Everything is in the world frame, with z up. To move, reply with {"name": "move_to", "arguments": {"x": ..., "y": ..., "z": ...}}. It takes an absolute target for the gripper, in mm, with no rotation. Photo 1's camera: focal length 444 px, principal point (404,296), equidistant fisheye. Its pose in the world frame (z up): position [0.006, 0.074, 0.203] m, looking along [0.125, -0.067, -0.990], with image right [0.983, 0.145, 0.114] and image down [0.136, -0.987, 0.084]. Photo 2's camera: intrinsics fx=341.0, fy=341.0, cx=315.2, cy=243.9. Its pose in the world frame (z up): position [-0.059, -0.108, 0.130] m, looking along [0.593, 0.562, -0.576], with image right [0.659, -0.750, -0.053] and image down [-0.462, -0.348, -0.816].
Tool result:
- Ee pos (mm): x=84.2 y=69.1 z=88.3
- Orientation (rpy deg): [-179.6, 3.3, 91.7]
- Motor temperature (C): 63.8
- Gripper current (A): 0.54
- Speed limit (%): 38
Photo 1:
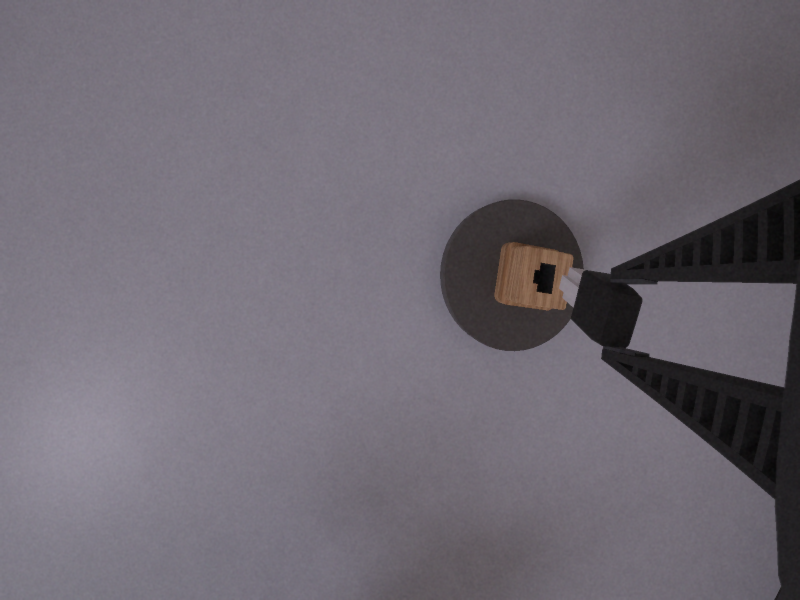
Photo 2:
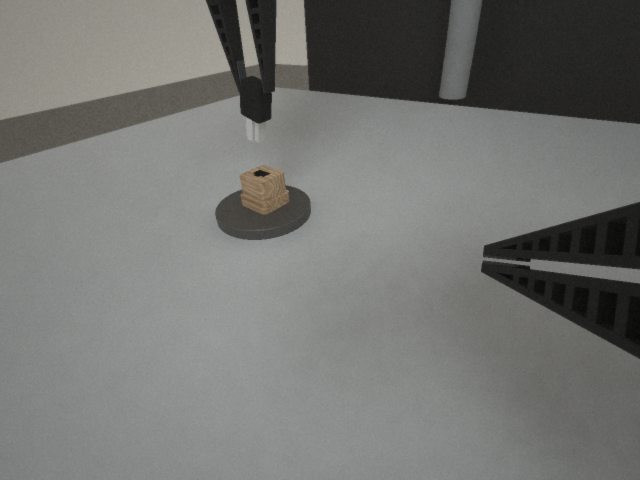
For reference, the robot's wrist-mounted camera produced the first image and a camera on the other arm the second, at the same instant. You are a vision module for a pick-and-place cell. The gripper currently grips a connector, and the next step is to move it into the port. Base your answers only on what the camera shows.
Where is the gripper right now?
x=84.2 y=69.1 z=88.3

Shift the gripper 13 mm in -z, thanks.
{"name": "move_to", "arguments": {"x": 84.2, "y": 69.1, "z": 75.3}}
